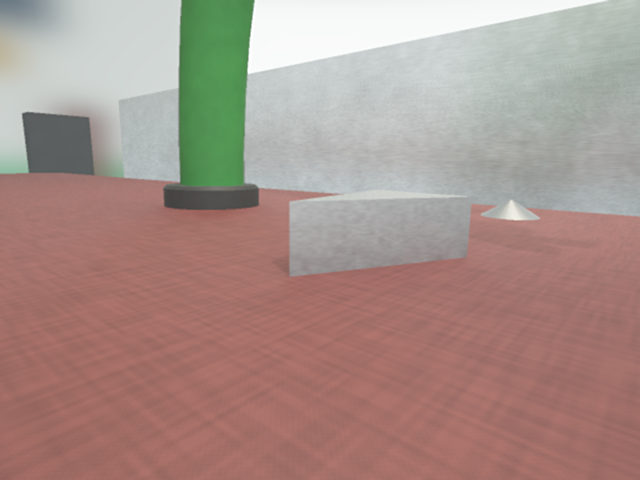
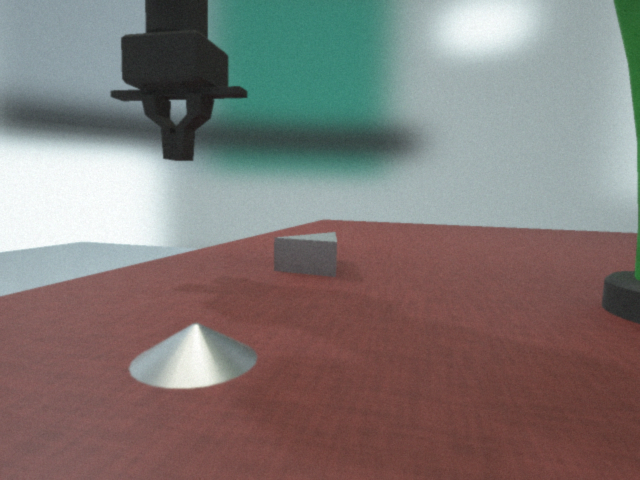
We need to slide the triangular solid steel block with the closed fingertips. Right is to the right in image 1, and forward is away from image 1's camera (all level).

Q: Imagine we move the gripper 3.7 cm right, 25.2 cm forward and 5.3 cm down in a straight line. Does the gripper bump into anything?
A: No
